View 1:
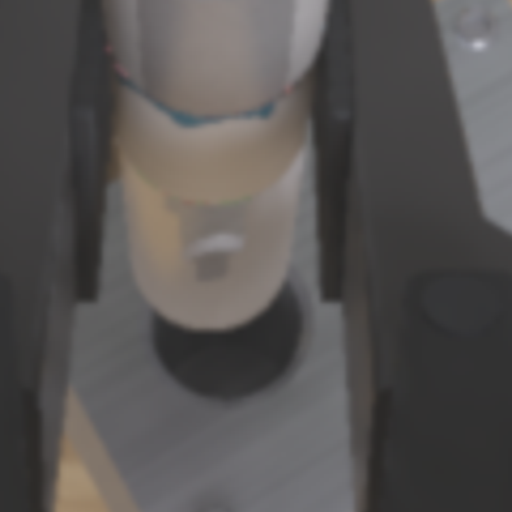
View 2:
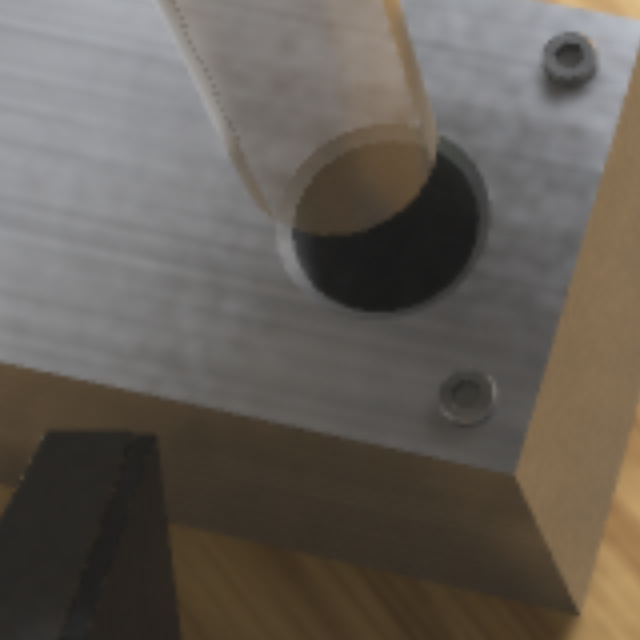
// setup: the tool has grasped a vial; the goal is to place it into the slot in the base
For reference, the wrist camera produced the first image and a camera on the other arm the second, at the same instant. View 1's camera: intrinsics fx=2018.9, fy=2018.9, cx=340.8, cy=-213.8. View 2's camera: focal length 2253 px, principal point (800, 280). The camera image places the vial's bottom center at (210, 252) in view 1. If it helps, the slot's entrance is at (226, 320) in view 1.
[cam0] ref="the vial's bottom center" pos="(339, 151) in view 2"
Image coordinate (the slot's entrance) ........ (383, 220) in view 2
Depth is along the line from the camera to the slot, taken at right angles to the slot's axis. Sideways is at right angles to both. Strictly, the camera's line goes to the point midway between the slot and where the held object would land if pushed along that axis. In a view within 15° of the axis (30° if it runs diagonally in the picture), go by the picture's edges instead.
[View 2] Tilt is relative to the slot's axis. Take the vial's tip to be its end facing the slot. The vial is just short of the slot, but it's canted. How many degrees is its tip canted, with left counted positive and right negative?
+3°
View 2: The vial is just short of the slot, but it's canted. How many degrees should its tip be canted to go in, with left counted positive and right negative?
-3°
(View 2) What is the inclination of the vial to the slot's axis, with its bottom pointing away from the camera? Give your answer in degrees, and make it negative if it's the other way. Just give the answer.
-2
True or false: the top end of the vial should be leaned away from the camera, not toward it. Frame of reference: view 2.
False
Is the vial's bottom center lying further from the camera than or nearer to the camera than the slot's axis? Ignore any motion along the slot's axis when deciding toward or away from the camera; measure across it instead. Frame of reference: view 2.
nearer
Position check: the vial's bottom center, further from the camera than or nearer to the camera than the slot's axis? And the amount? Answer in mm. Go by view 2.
nearer, 2 mm
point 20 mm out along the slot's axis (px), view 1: (226, 259)
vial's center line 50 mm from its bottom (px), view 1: (213, 75)
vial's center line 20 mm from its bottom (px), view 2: (288, 18)
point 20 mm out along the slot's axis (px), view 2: (334, 118)
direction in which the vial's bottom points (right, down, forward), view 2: [-0.01, 0.42, 0.91]
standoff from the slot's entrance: 18 mm
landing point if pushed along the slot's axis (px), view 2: (384, 242)
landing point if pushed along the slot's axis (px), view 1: (211, 307)
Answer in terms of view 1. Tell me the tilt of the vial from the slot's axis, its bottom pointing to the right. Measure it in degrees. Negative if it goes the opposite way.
-1
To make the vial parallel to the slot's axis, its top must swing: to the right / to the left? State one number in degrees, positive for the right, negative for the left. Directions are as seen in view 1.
-1
